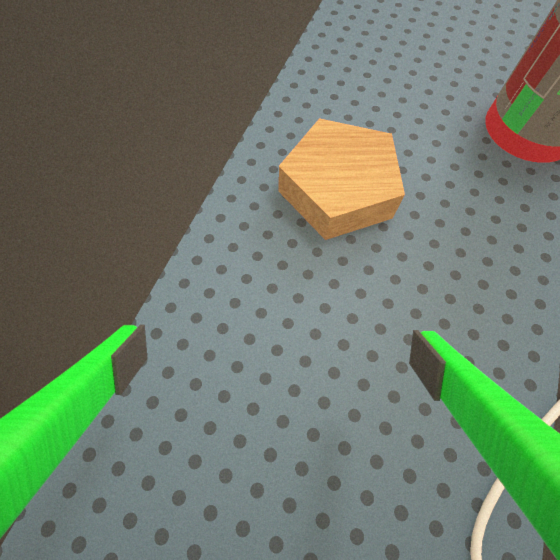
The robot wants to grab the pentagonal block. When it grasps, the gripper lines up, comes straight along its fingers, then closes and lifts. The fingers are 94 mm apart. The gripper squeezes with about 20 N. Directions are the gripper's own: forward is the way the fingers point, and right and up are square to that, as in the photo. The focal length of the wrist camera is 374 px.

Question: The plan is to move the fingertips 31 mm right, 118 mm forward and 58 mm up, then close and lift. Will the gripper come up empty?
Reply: No

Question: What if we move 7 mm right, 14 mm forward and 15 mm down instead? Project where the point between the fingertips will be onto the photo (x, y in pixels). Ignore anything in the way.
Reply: (294, 362)

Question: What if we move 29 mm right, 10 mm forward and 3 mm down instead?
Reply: (354, 340)

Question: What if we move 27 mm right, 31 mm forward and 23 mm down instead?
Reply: (337, 360)

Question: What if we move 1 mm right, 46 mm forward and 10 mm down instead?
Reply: (282, 320)

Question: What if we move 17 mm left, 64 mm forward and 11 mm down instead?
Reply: (247, 309)

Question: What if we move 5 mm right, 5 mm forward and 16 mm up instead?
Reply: (292, 296)

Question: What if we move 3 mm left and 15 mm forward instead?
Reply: (272, 327)

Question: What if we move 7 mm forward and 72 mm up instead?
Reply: (282, 130)
